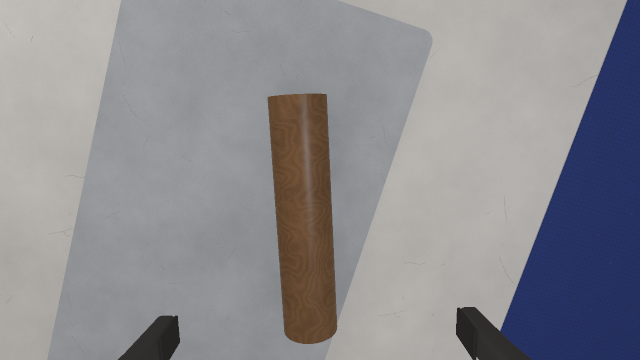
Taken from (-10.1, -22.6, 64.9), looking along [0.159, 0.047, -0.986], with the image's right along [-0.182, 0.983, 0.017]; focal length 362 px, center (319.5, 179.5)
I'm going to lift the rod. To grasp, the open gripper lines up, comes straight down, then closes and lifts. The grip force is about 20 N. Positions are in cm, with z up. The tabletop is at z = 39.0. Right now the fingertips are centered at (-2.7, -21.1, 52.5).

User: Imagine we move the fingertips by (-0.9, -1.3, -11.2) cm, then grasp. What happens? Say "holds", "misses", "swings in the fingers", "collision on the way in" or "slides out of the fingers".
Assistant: holds

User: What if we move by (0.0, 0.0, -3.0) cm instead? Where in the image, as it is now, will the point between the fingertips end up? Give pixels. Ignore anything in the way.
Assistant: (317, 287)

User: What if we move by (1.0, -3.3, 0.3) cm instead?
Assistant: (225, 341)

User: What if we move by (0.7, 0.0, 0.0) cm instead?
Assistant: (315, 341)

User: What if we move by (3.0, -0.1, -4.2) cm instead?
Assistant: (303, 331)

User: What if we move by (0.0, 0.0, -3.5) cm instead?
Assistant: (317, 283)

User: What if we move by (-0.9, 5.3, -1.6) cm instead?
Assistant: (445, 303)
